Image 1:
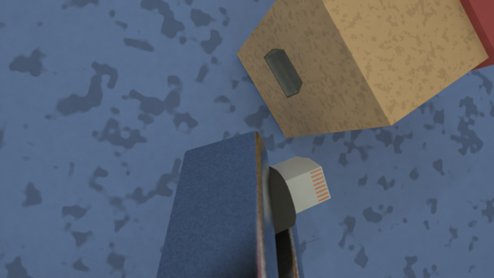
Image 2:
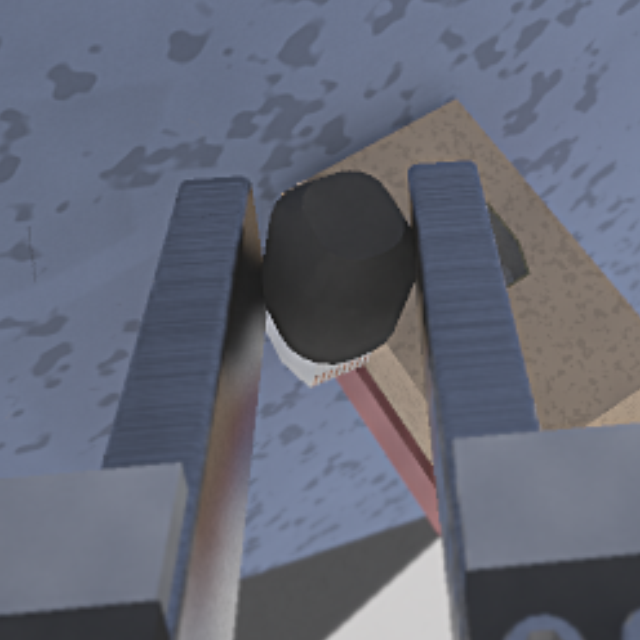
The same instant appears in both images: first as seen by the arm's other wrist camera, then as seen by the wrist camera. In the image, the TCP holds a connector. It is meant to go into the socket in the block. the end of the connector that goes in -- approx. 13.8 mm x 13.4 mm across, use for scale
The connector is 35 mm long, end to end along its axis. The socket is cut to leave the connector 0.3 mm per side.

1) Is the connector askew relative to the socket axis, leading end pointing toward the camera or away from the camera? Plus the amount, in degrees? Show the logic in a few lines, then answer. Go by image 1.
Leading end at (313, 179)
10 mm back along its center line: (284, 191)
If it were straight, that would be at (286, 197)
The difference has a component of 0.9 px toward the camera
At about 0.94 px/mm, that's 0.9 / 0.94 = 1.0 mm
Its tail end leans asin(1.0 / 10) = 6° that way, so its leading end points away from the camera
Answer: away, 6°
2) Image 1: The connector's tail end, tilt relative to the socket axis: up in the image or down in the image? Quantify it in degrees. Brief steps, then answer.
Leading end at (313, 179)
10 mm back along its center line: (284, 191)
If it were straight, that would be at (286, 197)
The difference has a component of 7.2 px up in the image
At about 3.51 px/mm, that's 7.2 / 3.51 = 2.1 mm
Its tail end leans asin(2.1 / 10) = 12° that way, so its leading end points down in the image
Answer: up, 12°
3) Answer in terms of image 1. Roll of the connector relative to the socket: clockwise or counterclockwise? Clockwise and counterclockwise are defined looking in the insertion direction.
clockwise
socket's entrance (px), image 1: (283, 72)
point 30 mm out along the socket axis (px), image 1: (197, 123)
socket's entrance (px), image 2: (478, 255)
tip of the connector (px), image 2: (317, 337)
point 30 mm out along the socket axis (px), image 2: (487, 158)
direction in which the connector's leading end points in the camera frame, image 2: [-0.24, 0.53, 0.81]
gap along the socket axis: 9.5 mm
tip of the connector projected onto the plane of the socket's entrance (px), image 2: (323, 361)
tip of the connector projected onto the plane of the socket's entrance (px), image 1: (338, 161)
